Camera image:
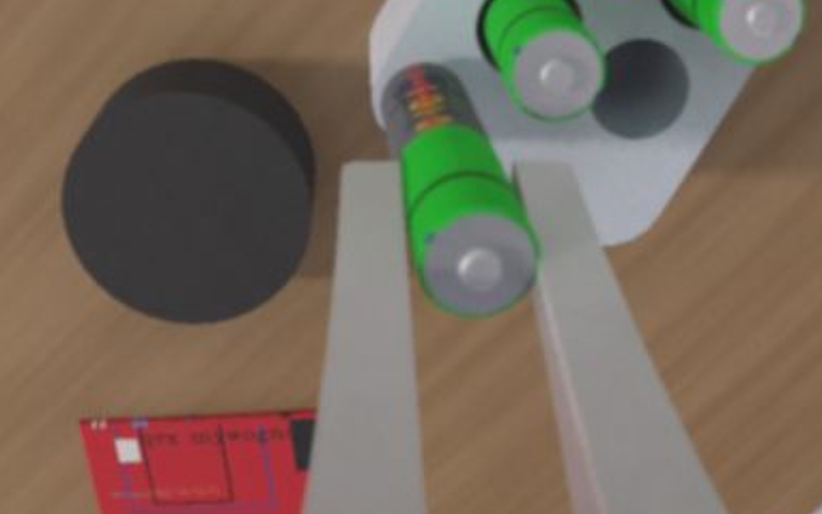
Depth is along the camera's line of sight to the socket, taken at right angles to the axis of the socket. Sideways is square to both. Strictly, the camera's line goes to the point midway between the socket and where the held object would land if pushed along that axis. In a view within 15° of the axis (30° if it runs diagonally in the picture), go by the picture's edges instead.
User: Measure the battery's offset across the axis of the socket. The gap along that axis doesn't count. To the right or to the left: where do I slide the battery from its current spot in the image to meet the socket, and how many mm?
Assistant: To the right, 24.2 mm

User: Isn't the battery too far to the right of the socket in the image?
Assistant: No

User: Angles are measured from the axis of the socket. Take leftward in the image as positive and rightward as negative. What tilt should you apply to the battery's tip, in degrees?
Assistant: -3°

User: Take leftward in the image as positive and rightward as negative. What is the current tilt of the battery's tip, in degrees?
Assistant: 3°
